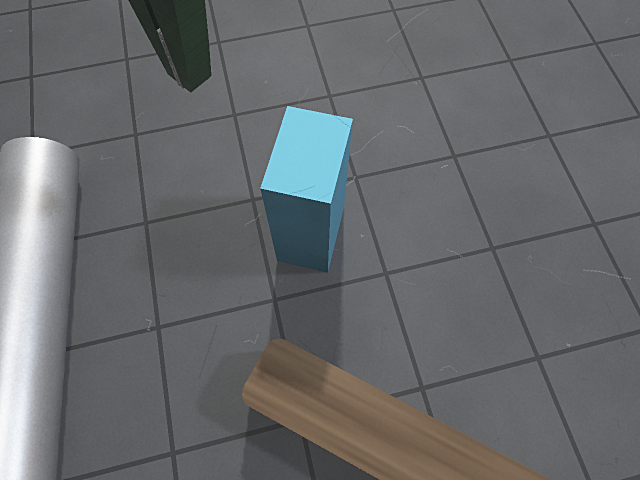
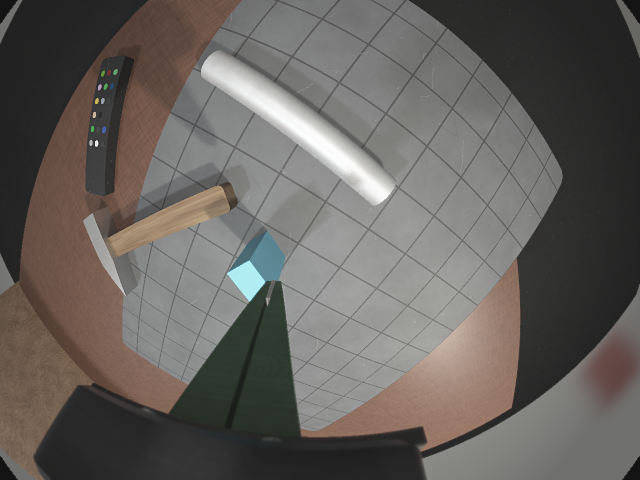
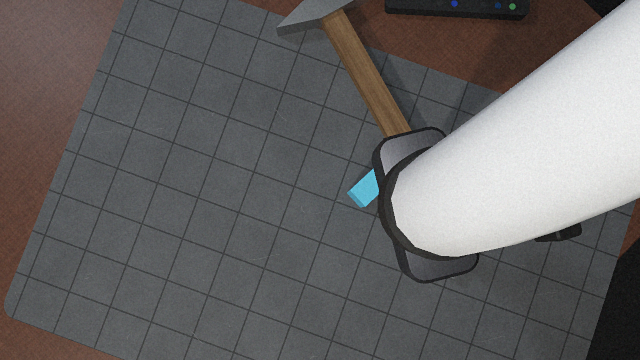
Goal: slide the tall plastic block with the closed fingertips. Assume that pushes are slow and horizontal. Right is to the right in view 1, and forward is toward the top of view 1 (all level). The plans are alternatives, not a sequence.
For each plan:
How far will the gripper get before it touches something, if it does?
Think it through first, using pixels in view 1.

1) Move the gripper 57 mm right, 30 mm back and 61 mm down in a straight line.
Path of the gripper's tip: (190, 78) to (383, 265)
Height above the table: 92 mm to 31 mm
After 43 mm, a finger hits the tall plastic block at (306, 175).
Answer: About 43 mm

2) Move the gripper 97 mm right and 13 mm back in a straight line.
Path of the gripper's tip: (190, 78) to (567, 119)
Height above the table: 92 mm to 92 mm
Nothing is in the way.
Answer: All the way
